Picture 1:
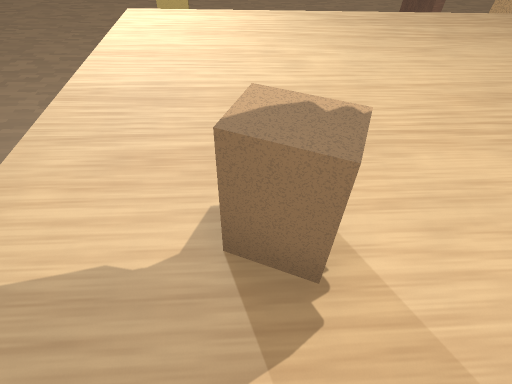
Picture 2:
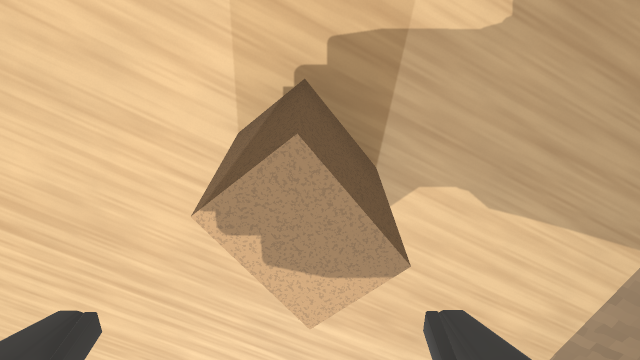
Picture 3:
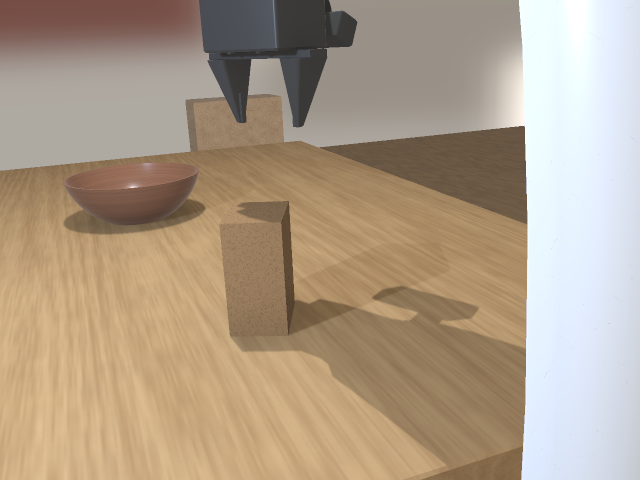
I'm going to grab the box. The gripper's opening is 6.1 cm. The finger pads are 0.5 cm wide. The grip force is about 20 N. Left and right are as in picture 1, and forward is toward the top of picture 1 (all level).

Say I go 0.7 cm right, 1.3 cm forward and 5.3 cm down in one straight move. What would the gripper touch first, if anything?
Nothing
